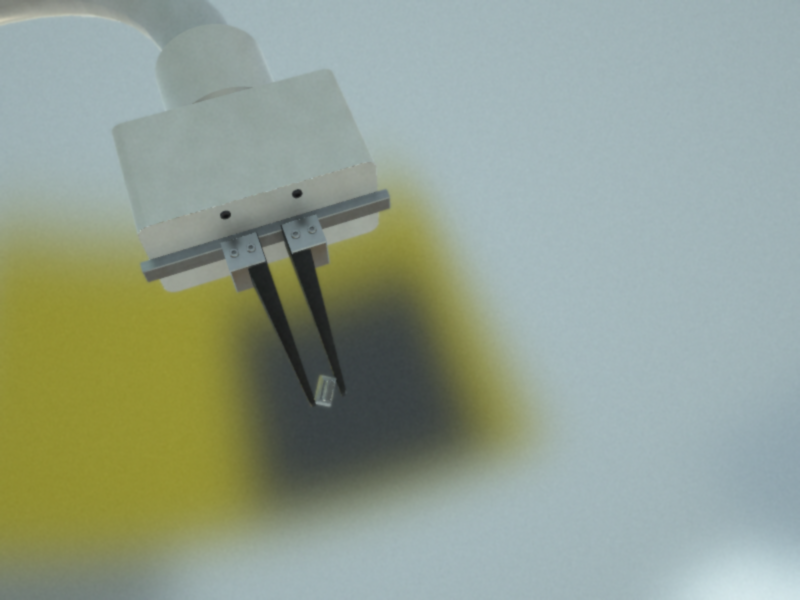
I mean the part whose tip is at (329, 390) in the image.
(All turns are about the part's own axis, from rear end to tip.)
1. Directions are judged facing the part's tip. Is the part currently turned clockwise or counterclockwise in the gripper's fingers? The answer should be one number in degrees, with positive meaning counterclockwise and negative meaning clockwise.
-31

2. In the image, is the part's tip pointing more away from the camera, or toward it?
Toward
